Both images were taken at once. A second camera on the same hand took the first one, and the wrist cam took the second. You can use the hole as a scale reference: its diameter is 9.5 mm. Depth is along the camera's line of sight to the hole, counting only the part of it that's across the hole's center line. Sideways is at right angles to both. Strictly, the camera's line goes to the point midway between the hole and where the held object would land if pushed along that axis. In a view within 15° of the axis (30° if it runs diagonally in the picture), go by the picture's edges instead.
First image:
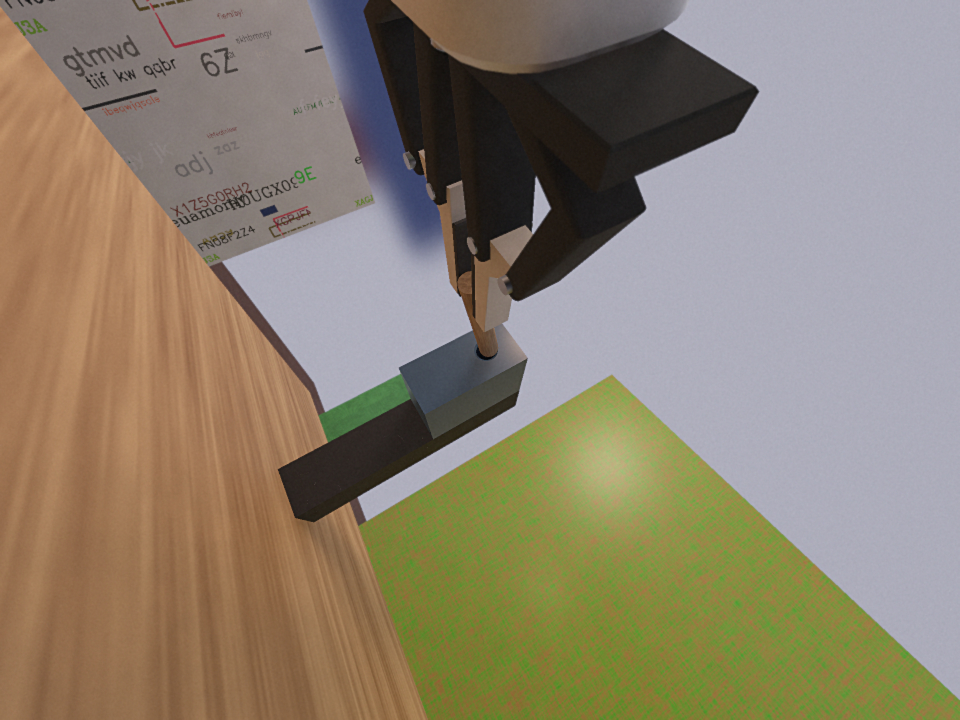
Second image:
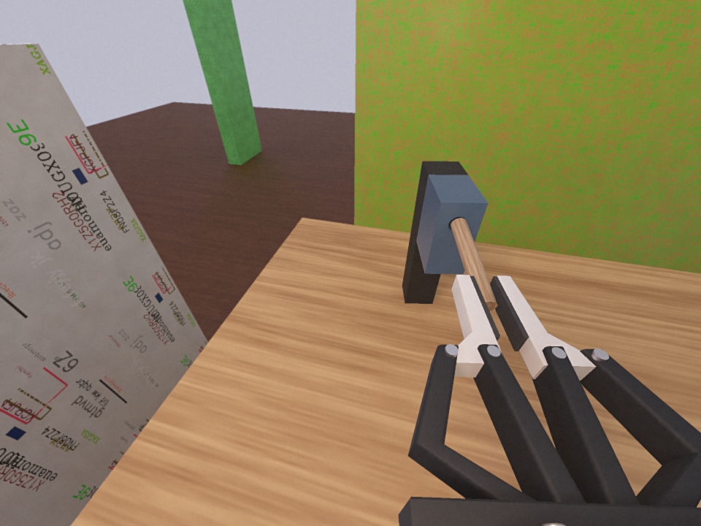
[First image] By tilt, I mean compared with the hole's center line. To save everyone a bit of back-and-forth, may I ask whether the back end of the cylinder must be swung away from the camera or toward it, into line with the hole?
Away
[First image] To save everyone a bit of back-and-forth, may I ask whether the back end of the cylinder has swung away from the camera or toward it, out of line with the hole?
Toward
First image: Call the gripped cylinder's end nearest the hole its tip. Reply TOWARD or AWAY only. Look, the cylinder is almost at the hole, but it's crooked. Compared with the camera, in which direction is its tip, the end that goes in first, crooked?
AWAY
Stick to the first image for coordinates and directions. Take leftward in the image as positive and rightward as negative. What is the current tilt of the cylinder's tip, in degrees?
-8°
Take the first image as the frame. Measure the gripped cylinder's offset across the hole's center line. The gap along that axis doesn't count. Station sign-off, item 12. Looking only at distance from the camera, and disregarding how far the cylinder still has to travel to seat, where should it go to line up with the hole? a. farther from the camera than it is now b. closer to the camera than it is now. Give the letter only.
b
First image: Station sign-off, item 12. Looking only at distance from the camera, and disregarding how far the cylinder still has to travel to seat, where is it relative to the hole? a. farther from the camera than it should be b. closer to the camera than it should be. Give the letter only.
a
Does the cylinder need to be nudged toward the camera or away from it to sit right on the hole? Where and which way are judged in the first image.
Toward it
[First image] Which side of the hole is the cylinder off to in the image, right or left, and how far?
Right, 1 mm
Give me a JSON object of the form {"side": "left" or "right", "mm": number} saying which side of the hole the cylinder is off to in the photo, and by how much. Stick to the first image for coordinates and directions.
{"side": "right", "mm": 1}
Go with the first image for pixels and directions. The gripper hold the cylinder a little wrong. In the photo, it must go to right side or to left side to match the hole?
Left side
